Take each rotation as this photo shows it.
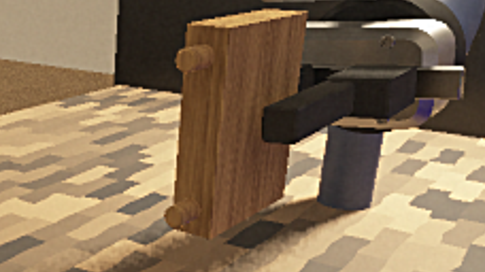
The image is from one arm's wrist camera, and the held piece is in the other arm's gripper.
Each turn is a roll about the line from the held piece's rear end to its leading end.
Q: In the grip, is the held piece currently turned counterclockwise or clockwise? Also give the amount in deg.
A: 5° clockwise
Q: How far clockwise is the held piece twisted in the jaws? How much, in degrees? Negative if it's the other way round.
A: 5
